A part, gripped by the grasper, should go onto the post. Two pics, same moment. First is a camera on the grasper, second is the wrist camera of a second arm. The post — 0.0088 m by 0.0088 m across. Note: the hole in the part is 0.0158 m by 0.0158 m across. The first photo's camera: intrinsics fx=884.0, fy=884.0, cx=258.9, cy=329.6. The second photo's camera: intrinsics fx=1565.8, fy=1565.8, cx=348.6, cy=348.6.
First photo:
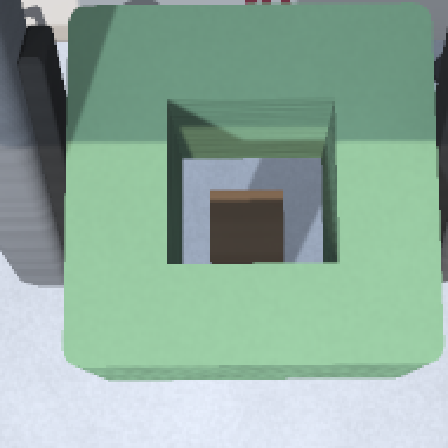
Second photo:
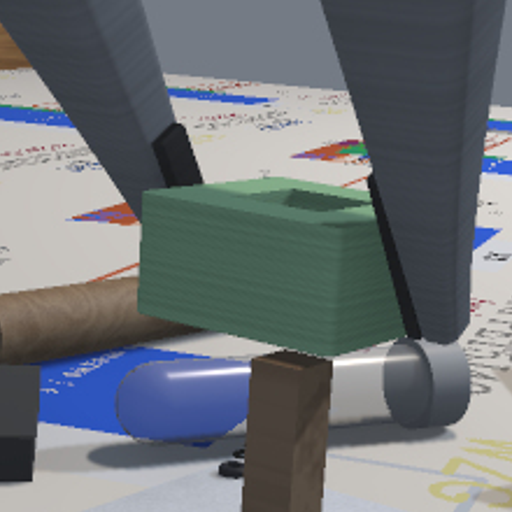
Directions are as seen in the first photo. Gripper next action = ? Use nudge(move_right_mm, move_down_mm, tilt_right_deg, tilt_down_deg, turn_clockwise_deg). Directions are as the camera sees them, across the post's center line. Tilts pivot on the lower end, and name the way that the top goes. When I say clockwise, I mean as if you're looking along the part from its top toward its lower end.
nudge(-0.6, -1.6, 0, 0, 0)
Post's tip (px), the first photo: (247, 225)
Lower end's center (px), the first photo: (252, 226)
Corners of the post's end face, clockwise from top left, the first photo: (210, 190), (283, 189), (284, 261), (210, 261)
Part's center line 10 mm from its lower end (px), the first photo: (252, 202)
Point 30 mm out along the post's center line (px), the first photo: (245, 140)
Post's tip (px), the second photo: (292, 359)
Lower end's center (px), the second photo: (297, 317)
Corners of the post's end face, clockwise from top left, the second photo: (250, 358), (285, 349), (333, 360), (299, 369)
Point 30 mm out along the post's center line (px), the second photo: (306, 156)
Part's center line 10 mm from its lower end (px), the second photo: (302, 251)
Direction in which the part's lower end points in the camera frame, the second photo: [-0.08, 0.97, 0.23]
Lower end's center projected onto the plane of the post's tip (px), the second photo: (295, 356)
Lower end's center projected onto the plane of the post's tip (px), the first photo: (252, 238)
